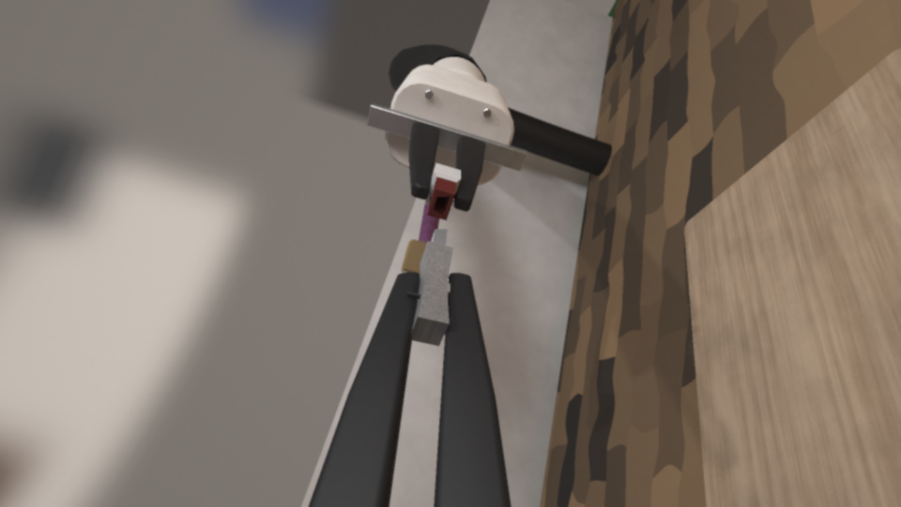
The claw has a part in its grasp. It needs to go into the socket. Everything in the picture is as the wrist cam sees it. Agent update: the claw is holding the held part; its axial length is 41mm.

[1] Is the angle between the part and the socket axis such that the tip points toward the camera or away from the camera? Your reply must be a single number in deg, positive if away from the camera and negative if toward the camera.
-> -8.6
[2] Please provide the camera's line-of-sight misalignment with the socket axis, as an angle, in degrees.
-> 25.3 deg
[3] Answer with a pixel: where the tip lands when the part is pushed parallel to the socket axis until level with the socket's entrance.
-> [442, 204]
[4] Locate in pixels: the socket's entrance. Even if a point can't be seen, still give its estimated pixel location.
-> [441, 204]
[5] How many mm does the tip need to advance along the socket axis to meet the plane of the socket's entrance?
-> 25.0 mm
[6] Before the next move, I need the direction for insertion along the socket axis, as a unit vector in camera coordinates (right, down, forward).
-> [0.03, -0.53, 0.85]
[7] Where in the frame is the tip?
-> [438, 235]
